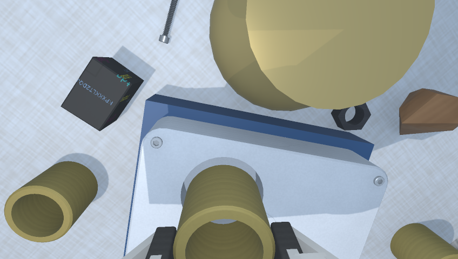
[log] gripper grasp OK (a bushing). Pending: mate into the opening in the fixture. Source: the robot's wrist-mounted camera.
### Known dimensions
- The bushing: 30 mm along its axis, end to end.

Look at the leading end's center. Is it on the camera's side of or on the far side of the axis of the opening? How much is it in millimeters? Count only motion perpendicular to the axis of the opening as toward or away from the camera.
0.0 mm
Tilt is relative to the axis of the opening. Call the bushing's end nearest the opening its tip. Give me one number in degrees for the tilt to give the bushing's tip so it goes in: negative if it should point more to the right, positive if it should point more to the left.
+3°
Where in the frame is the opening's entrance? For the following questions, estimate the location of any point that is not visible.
[222, 196]
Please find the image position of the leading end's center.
[223, 199]
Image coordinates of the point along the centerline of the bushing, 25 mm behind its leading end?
[224, 242]
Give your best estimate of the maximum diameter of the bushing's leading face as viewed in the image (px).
74 px
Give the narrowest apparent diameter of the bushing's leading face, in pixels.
66 px
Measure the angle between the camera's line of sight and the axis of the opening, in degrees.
29°
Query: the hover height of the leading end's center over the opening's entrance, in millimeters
2.6 mm
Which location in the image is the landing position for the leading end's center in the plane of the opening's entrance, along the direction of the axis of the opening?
[222, 196]
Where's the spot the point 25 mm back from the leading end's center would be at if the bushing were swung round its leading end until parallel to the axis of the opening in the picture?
[228, 242]
